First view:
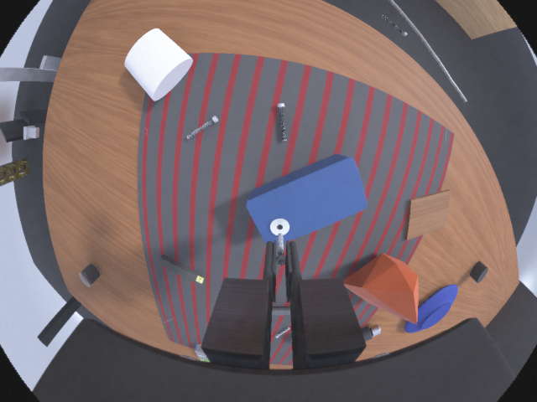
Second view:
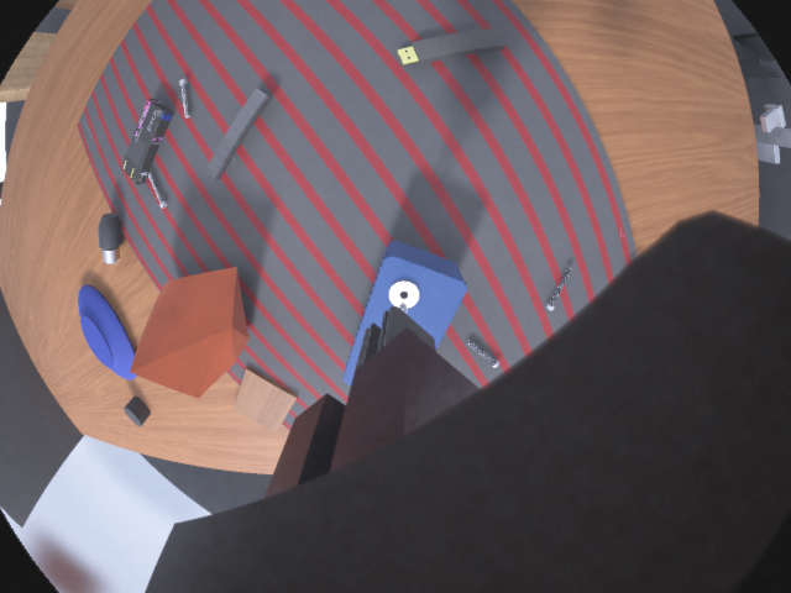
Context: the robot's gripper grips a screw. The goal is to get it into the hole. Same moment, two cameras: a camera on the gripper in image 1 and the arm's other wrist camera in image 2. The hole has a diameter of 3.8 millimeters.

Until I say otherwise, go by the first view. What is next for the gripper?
It's lined up and straight, so slide it straight in.

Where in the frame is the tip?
(280, 234)

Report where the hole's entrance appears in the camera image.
(279, 227)

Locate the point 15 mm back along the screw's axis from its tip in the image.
(280, 249)

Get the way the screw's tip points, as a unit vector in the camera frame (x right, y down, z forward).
[0.04, -0.33, 0.94]

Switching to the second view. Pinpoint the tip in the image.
(403, 306)

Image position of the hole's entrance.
(404, 295)

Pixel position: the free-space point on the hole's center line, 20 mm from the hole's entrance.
(402, 319)

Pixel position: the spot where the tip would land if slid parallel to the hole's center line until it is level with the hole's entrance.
(403, 295)

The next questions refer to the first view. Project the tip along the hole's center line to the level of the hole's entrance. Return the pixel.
(280, 227)
